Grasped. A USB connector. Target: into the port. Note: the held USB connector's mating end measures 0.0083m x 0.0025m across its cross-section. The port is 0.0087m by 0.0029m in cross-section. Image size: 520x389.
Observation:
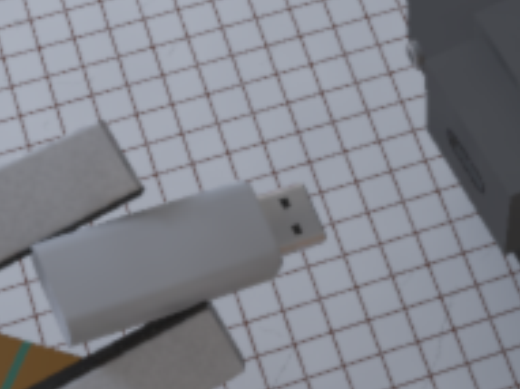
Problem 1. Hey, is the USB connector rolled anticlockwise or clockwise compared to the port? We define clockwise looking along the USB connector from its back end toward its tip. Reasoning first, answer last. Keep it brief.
Across its tip, its midline runs from (300, 182) to (326, 241)
Matched to the port, that would run from (299, 186) to (327, 238)
So it's rolled about 13° clockwise
Final answer: clockwise
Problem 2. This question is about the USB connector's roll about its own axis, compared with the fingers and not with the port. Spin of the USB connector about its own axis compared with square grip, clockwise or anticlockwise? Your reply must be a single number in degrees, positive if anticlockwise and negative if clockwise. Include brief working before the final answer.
Across its tip, its midline runs from (300, 182) to (326, 241)
Square in the fingers, that would run from (303, 180) to (323, 243)
So it's rolled about 19° anticlockwise
Final answer: 19
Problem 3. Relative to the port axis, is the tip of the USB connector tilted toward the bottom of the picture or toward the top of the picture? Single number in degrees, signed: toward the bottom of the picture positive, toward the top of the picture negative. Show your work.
Tip at (313, 212)
30 mm back along its center line: (78, 288)
If it were straight, that would be at (88, 315)
The difference has a component of 27.9 px toward the top of the picture
At about 8.63 px/mm, that's 27.9 / 8.63 = 3.2 mm
Its back end leans asin(3.2 / 30) = 6° that way, so its tip points toward the bottom of the picture
Final answer: 6
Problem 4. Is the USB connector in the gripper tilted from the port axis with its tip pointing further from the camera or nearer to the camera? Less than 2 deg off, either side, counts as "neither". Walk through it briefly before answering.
If it were straight, the USB connector would be seen about 82° from end-on
It's seen about 71° from end-on
Its back end leans 82 - 71 = 11° nearer to the camera, so its tip points further from the camera
Final answer: further
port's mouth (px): (465, 160)
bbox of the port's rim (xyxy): [449, 133, 481, 188]
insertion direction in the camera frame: [0.87, -0.44, 0.21]
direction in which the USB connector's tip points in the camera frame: [0.85, -0.35, 0.40]
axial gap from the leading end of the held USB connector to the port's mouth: 20.0 mm
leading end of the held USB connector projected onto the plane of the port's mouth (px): (454, 147)
